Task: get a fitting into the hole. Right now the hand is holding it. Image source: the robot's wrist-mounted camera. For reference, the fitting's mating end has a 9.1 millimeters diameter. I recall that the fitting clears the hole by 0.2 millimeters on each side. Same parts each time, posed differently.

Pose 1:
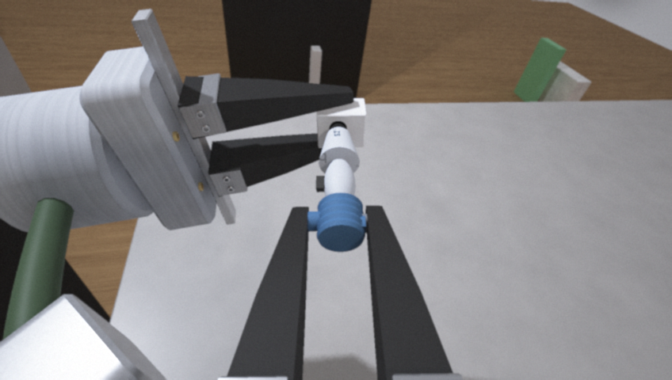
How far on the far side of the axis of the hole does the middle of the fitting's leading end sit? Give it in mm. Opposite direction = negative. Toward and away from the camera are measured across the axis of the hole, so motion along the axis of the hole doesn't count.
0.0

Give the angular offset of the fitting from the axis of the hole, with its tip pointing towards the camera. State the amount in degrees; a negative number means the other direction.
0

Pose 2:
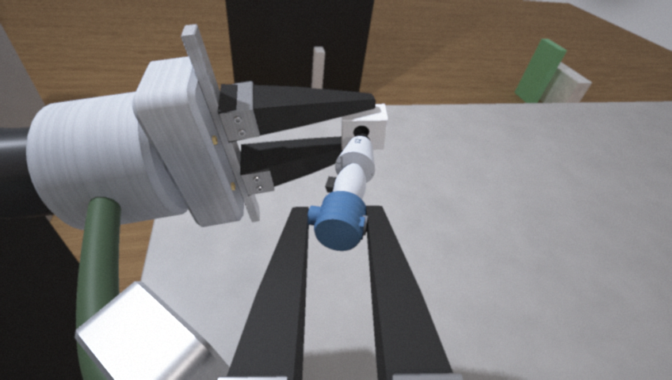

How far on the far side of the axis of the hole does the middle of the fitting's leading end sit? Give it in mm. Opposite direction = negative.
-3.6

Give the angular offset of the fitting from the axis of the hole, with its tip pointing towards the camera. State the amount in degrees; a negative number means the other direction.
-8

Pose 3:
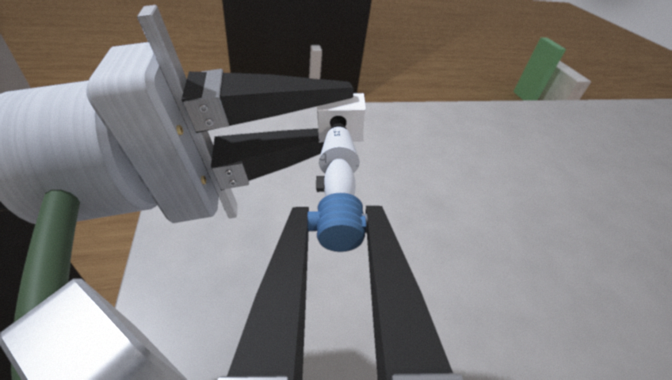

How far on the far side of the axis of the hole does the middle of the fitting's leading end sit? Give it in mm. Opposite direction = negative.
0.0

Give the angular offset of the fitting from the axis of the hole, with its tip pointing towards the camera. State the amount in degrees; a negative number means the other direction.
0

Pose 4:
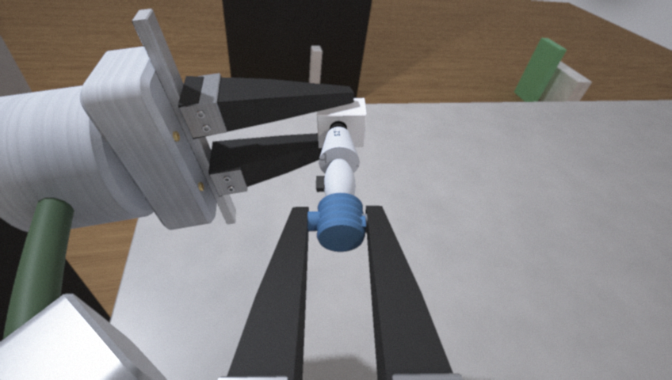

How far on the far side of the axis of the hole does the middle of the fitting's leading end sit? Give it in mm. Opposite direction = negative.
0.1

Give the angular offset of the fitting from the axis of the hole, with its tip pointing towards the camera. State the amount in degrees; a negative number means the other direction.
0

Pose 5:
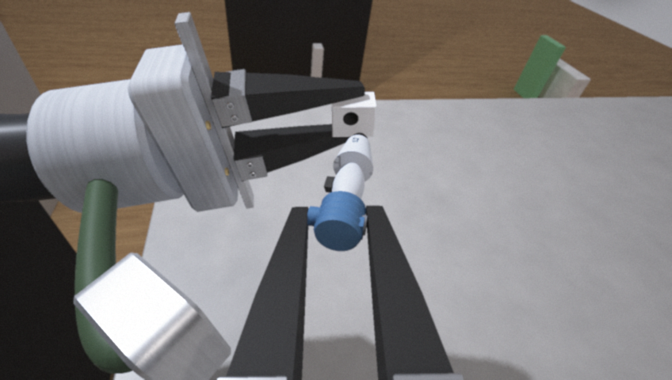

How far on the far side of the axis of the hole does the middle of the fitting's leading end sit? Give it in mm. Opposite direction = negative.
-2.3

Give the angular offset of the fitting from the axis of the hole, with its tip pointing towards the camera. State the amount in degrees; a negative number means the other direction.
-7

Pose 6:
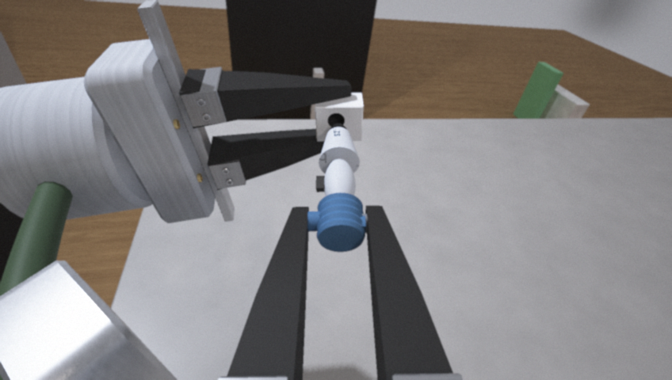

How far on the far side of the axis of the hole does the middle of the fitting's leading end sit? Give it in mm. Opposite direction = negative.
1.5

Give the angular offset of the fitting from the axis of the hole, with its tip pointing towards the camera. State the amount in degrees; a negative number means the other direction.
4

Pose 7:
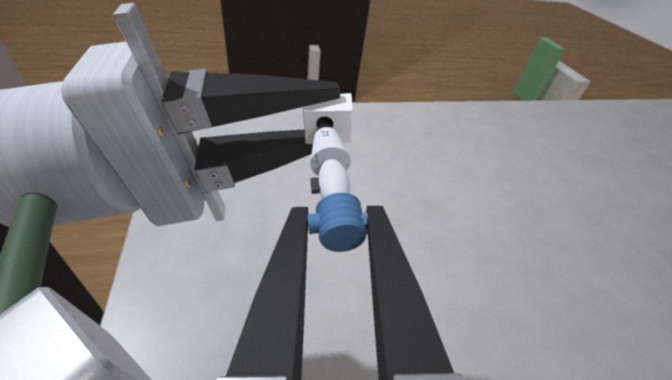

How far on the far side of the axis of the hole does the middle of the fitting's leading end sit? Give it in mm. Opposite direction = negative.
1.9

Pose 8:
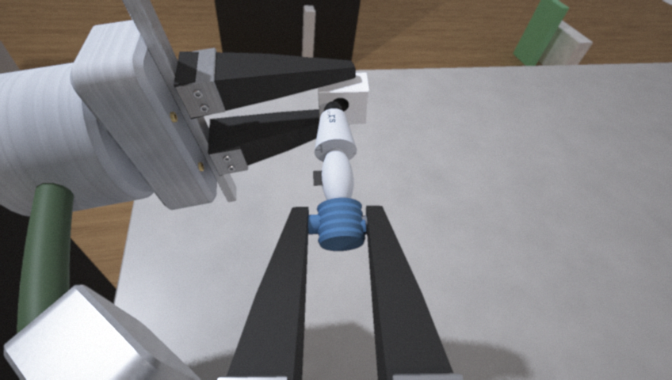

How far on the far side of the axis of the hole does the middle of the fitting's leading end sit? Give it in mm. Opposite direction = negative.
-4.3

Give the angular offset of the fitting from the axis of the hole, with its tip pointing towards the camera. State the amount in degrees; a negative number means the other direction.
10
